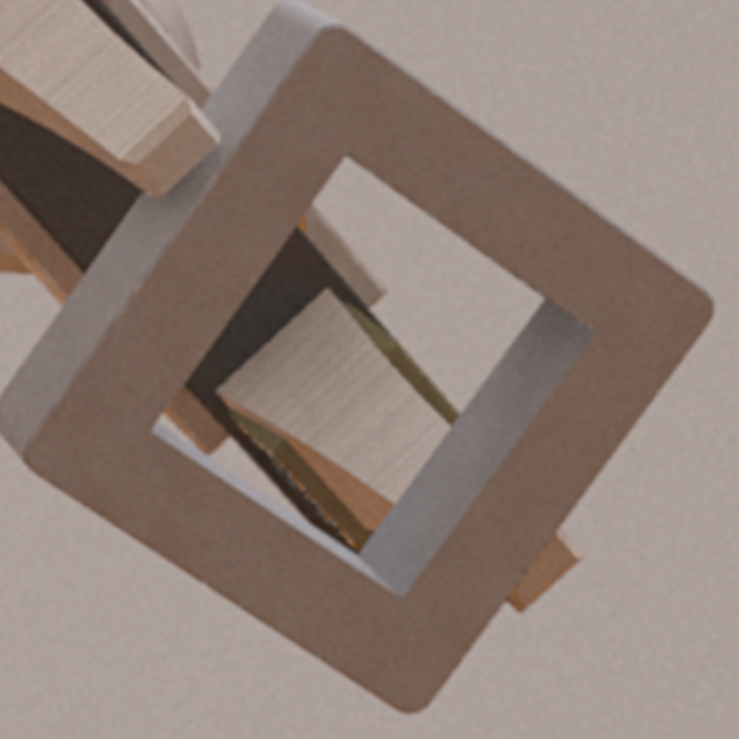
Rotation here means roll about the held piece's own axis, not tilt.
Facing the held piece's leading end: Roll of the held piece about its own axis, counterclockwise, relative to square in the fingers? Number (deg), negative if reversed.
12.9
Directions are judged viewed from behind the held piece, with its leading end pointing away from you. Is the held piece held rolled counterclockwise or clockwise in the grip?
clockwise
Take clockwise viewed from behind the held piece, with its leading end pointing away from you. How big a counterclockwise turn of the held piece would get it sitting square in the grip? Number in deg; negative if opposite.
12.9
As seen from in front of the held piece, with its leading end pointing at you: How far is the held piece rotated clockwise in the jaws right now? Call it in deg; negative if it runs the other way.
-12.9
